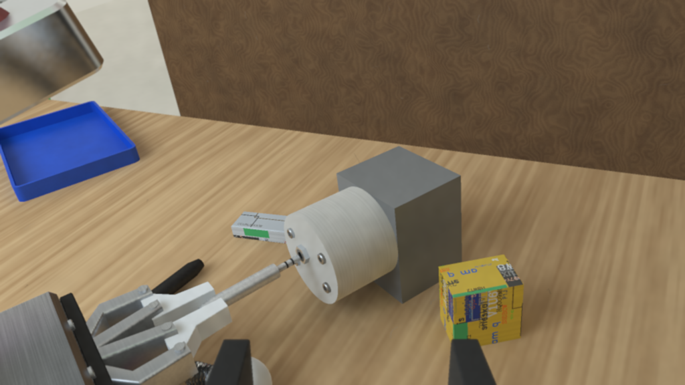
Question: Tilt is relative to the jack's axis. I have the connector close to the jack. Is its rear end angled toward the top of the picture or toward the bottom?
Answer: Bottom
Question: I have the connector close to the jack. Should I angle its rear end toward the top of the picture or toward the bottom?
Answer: Top
